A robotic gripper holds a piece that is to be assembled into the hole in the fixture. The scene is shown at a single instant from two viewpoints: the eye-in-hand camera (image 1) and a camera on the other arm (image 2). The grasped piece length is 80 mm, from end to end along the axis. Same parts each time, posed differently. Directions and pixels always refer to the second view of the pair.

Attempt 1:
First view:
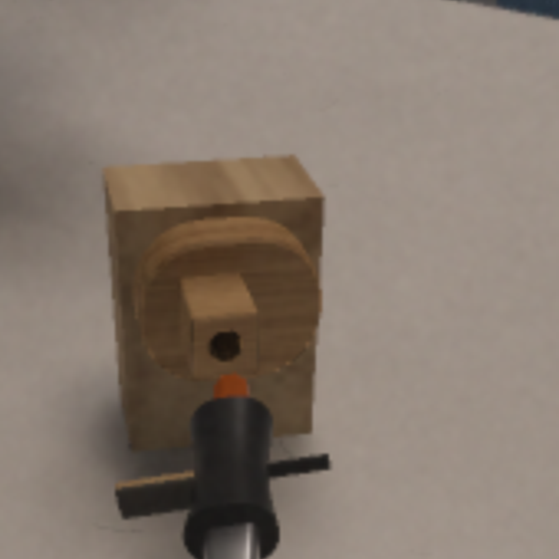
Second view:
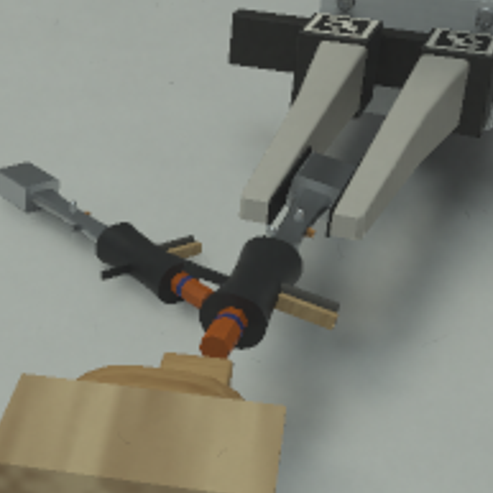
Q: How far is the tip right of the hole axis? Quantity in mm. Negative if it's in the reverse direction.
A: 1.4

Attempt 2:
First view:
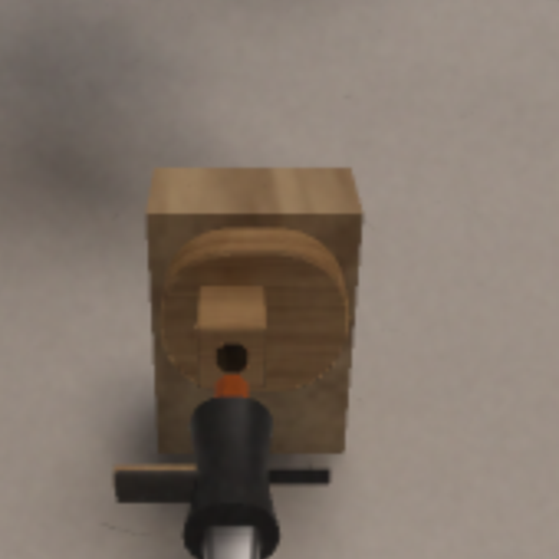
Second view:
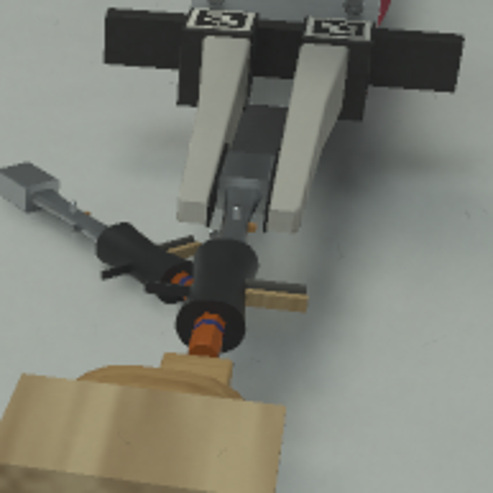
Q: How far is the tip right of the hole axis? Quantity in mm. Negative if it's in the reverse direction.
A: 0.0
